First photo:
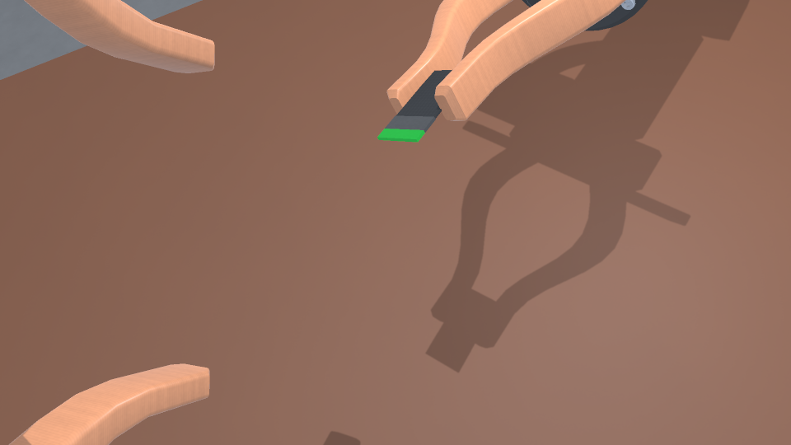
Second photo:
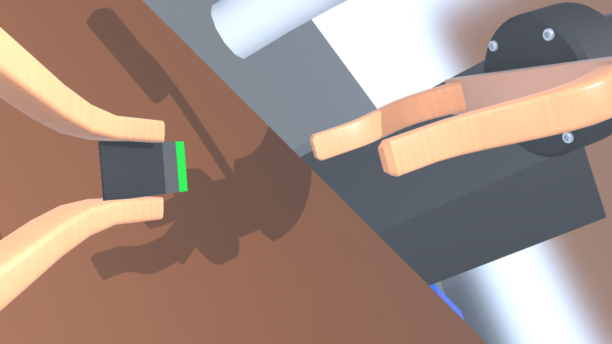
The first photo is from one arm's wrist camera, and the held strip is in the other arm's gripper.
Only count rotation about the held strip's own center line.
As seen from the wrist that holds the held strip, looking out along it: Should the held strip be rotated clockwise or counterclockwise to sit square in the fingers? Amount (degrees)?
4.7° clockwise
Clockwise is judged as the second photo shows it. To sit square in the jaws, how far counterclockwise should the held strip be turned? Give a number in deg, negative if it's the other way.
-4.7
